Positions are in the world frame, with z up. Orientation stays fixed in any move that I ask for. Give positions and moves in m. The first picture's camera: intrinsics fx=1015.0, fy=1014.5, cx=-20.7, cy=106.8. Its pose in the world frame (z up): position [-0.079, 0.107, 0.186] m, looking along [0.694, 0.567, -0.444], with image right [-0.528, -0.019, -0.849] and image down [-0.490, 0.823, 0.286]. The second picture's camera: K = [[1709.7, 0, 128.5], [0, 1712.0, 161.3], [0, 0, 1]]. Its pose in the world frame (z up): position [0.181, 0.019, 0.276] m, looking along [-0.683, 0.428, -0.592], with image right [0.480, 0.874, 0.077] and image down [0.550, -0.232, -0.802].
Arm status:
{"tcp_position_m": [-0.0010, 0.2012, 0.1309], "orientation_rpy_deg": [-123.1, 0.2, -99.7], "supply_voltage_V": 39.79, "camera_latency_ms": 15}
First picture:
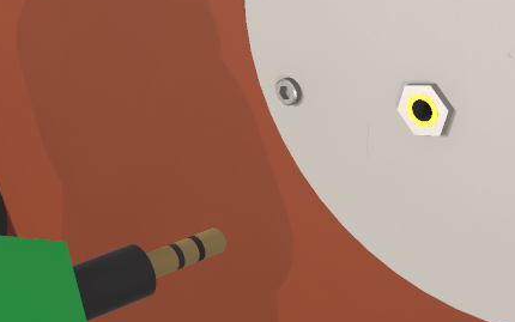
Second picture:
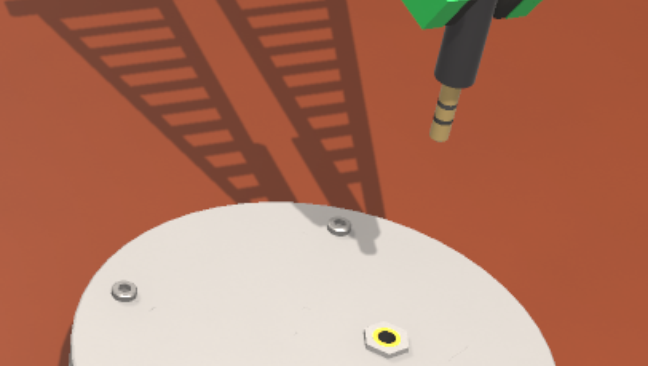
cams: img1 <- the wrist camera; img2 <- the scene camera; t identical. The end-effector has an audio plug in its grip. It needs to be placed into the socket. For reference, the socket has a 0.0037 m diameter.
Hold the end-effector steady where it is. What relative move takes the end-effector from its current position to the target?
[0.0000, 0.0000, 0.0000]
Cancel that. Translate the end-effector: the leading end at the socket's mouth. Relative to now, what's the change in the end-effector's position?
[0.0029, -0.0044, -0.0448]
